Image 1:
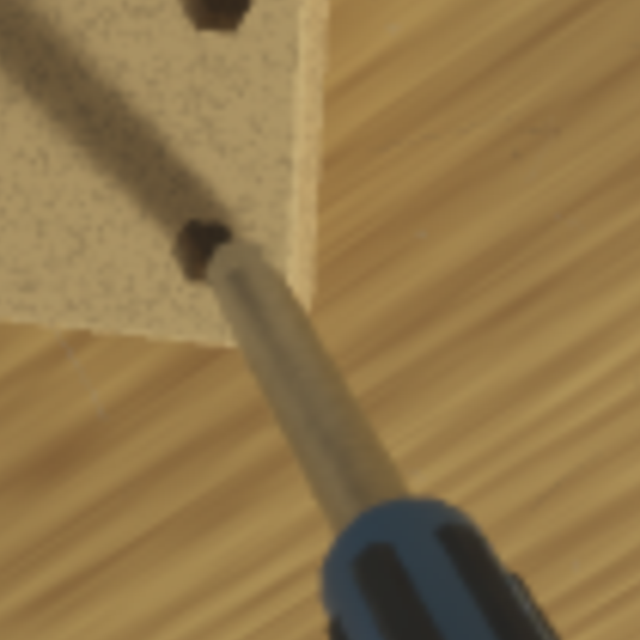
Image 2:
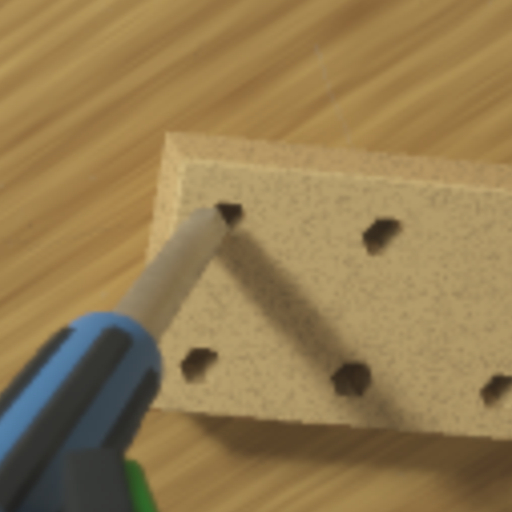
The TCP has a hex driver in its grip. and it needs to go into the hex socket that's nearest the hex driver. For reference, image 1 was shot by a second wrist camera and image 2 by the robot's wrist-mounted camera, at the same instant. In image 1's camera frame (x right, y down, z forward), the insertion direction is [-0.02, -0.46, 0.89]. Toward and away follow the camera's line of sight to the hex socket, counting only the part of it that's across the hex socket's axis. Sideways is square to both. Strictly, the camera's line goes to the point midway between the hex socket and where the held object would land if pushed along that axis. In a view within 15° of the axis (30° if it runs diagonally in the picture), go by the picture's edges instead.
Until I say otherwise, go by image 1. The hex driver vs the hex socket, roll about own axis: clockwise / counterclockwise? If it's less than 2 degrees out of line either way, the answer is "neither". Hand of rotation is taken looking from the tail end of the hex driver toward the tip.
Counterclockwise

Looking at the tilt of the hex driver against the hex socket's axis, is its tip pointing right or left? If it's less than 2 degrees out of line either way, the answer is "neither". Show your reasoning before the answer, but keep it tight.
Tip at [239, 269]
50 mm back along its center line: [326, 428]
If it were straight, that would be at [163, 413]
The difference has a component of 149.7 px right
At about 9.66 px/mm, that's 149.7 / 9.66 = 15.5 mm
Its tail end leans asin(15.5 / 50) = 18° that way, so its tip points left
So: Left

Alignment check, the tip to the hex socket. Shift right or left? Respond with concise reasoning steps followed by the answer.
Tip at [239, 269], hex socket at [206, 253]
Gap along the axis ≈ 4.4 mm
Pushed straight in, it lands at [244, 259]
Its miss has a component of 36.0 px right
Scale that way ≈ 8.1 px/mm
Offset = 36.0 / 8.1 = 4.4 mm
So: Left

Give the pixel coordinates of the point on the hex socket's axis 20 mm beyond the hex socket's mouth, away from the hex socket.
[177, 303]

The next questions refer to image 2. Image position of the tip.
[206, 226]

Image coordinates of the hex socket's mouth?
[226, 222]

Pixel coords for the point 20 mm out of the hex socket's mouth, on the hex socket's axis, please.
[245, 254]

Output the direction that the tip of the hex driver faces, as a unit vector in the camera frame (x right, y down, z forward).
[0.30, -0.32, 0.90]

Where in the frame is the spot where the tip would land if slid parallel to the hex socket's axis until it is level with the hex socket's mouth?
[203, 219]
